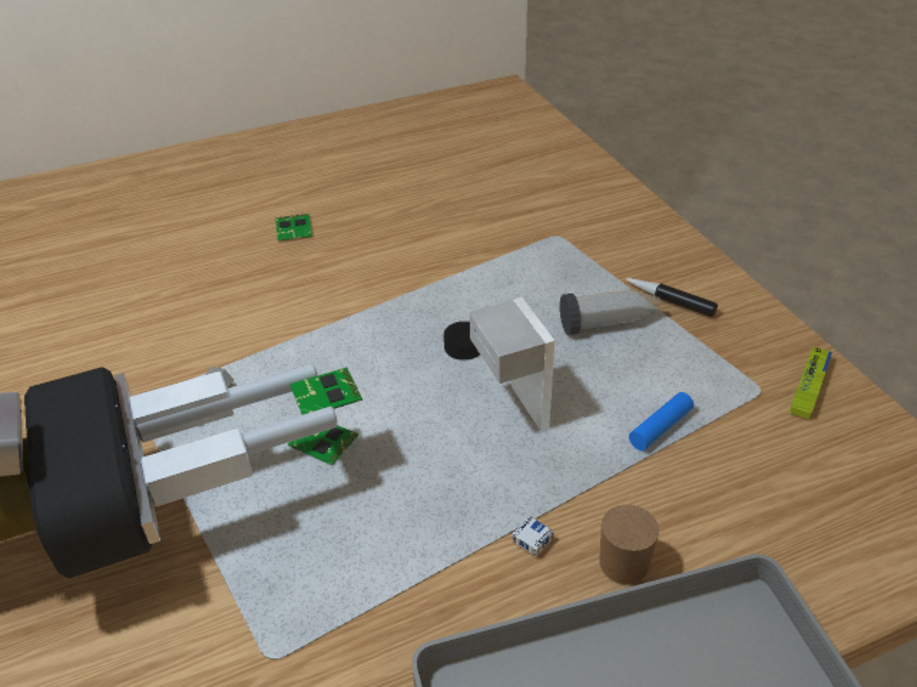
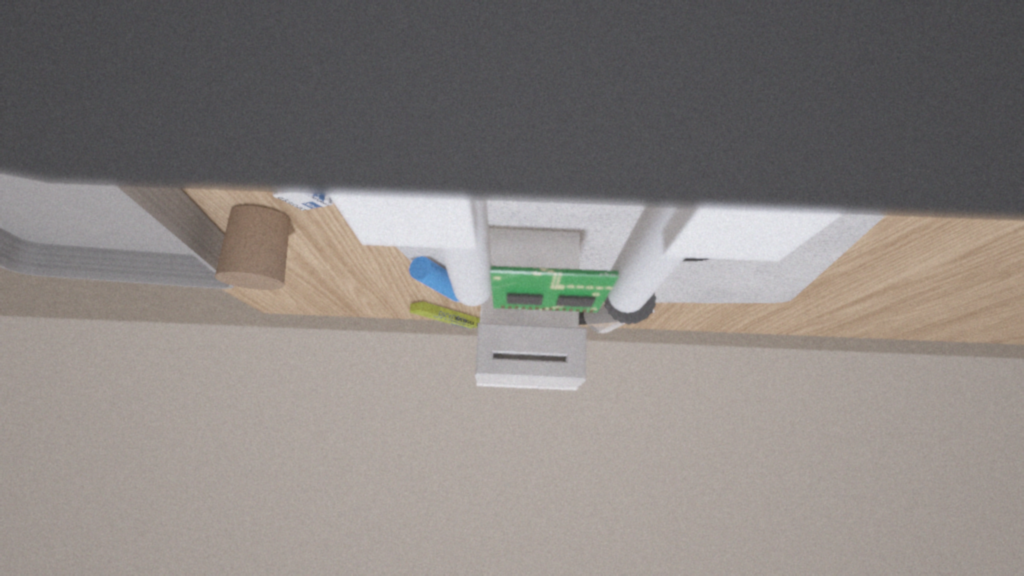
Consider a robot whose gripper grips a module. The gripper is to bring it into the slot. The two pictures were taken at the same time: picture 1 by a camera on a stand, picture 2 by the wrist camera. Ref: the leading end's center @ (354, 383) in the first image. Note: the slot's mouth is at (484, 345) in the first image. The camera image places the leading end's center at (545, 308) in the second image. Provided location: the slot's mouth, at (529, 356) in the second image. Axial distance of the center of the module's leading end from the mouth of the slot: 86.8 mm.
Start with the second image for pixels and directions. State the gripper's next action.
Move the module 1 mm toward the bottom of the picture. Then push it straight in.
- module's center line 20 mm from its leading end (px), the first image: (323, 392)
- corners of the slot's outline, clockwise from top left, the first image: (474, 328), (494, 358), (494, 361), (474, 331)
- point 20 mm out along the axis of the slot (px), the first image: (455, 353)
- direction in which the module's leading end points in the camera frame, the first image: [0.92, -0.28, 0.28]
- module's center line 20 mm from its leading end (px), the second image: (549, 290)
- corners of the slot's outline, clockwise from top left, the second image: (493, 352), (566, 355), (566, 361), (492, 358)
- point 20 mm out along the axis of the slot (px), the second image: (532, 349)
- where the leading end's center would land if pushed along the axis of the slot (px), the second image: (530, 354)
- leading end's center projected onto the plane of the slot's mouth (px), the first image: (484, 346)
